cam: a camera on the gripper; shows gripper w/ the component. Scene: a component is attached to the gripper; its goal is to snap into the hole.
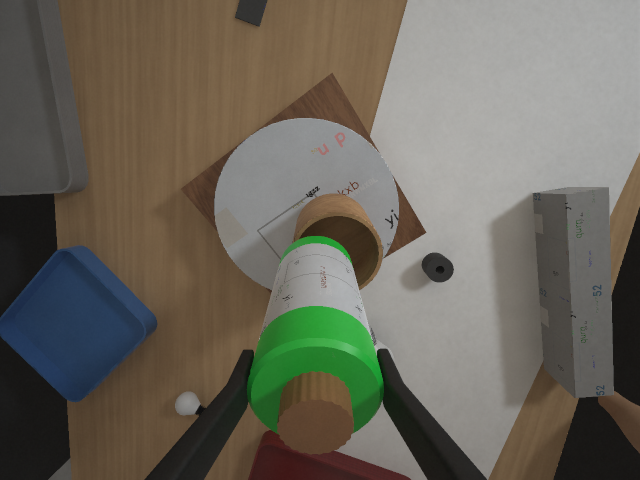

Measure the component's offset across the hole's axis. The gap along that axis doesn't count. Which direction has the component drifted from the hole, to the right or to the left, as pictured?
It has drifted to the left.

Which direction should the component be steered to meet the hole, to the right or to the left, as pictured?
It should be steered to the right.

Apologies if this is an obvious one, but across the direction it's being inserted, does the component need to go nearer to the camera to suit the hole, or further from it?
nearer

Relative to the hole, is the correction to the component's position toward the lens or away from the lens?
Toward the lens

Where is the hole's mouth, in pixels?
(336, 256)

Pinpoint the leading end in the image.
(315, 268)

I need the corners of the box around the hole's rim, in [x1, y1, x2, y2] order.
[295, 216, 378, 292]

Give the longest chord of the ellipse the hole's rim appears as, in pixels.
84

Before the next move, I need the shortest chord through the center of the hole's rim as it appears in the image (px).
76

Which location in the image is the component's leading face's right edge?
(349, 266)

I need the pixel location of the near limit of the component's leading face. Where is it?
(312, 237)

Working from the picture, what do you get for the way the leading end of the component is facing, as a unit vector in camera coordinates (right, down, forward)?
[-0.01, -0.35, 0.94]

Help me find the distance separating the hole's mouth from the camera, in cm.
21.5 cm

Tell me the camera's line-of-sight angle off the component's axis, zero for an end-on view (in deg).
26

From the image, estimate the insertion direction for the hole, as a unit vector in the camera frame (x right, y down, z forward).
[-0.01, -0.35, 0.94]

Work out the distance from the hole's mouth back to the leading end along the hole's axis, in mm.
2

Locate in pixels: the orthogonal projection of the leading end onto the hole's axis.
(337, 257)

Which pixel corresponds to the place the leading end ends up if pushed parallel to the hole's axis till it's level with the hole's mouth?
(315, 267)

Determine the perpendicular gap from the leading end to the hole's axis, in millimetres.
18
